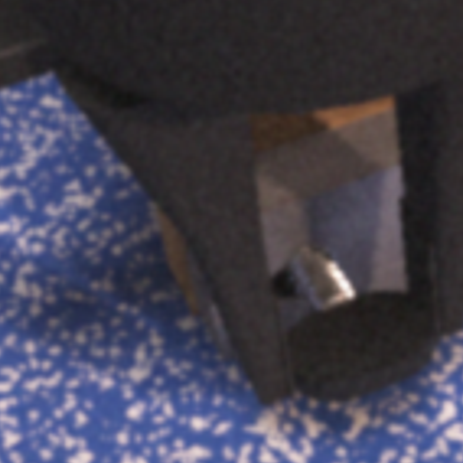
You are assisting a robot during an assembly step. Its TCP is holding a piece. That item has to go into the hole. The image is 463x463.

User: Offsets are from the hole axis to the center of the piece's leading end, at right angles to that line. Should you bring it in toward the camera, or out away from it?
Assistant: Out away from it
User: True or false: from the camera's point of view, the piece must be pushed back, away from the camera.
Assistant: True
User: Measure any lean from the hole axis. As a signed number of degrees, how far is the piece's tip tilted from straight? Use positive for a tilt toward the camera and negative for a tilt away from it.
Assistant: -8.5°
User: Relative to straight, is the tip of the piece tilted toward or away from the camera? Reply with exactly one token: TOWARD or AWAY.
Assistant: AWAY
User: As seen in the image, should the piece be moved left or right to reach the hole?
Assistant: Left
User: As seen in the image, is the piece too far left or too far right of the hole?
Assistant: Too far right
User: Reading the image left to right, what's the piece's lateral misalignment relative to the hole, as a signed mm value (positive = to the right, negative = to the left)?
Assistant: +4.1 mm
